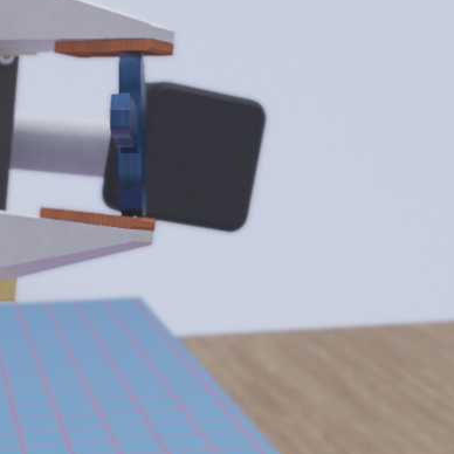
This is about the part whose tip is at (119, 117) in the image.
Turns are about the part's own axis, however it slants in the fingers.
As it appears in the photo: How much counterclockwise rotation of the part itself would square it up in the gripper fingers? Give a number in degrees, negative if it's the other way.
-6
